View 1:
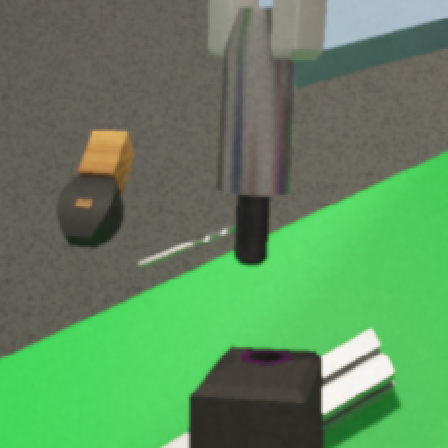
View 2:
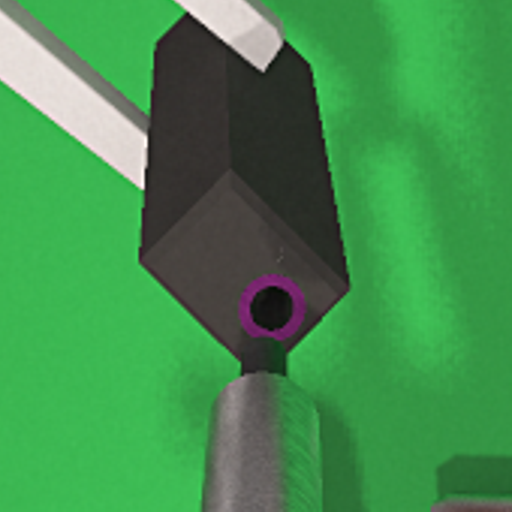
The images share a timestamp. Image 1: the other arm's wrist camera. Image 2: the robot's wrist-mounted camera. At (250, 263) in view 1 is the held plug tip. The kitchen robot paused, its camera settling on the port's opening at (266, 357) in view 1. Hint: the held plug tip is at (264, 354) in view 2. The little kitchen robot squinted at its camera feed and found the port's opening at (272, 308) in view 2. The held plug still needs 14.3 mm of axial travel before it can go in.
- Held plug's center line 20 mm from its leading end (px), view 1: (256, 132)
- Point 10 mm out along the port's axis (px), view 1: (266, 287)
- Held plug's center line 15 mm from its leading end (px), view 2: (262, 459)
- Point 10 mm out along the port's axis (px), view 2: (276, 365)
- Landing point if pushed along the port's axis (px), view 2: (258, 272)
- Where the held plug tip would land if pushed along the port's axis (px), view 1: (249, 364)
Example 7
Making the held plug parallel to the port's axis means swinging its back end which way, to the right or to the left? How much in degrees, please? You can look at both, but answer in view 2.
4° right
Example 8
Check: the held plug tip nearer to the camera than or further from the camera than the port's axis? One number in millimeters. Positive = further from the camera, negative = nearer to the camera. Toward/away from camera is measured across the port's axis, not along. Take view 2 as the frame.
-4.7
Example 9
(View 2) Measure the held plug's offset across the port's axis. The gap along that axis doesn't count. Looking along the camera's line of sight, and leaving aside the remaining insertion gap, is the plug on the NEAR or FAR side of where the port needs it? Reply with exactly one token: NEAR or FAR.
NEAR
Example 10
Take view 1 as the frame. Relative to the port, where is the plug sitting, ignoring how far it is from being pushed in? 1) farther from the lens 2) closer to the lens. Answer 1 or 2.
2
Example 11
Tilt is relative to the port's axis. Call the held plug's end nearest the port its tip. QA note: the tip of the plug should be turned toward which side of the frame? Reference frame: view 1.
Right
